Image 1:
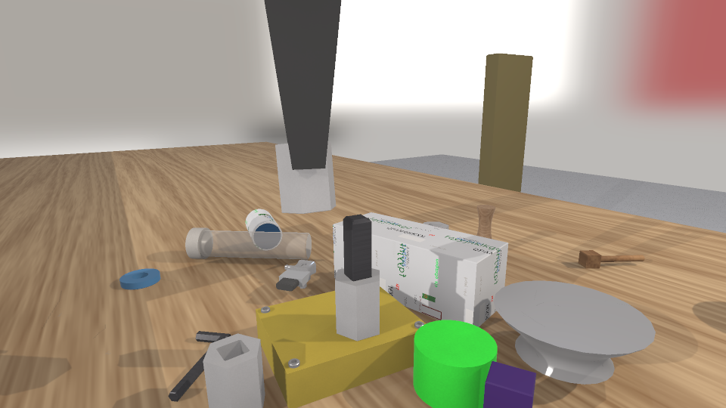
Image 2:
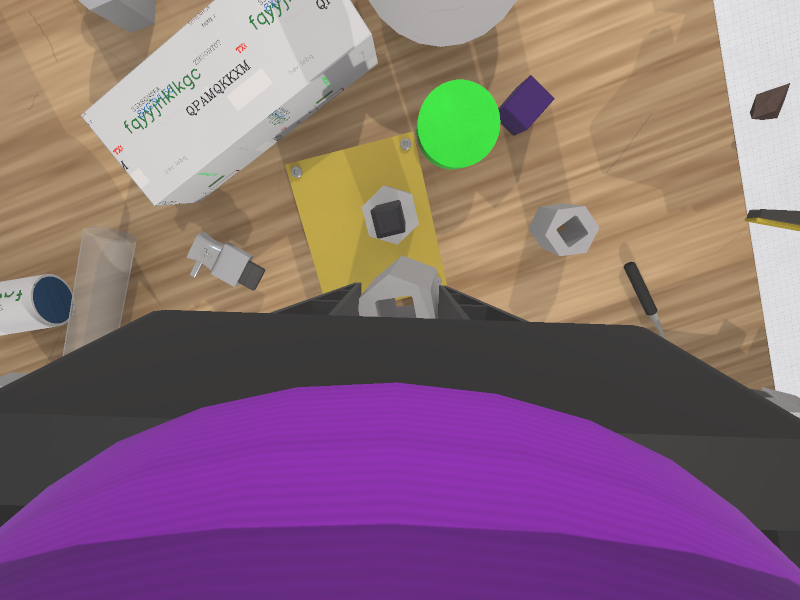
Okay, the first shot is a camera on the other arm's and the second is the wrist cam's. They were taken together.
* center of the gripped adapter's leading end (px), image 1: [309, 209]
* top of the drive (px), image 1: [357, 217]
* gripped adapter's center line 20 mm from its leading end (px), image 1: [306, 171]
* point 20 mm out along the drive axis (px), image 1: [356, 182]
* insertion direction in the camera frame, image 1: [0.01, 0.97, 0.25]
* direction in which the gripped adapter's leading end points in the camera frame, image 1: [0.07, 0.99, 0.13]
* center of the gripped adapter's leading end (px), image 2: [408, 290]
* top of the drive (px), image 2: [387, 221]
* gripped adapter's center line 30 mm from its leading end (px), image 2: [398, 311]
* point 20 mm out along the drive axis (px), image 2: [386, 225]
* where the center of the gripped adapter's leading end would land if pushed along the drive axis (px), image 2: [408, 285]
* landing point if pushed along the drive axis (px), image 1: [310, 225]

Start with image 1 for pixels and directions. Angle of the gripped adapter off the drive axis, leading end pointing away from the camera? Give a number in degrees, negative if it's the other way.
-7

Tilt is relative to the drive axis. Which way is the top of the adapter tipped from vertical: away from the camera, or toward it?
away

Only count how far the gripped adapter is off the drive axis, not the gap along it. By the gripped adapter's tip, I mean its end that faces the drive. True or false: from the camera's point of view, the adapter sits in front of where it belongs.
True

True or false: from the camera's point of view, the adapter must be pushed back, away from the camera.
True

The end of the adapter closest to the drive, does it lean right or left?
It leans right.

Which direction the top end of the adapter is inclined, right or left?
It is inclined to the left.
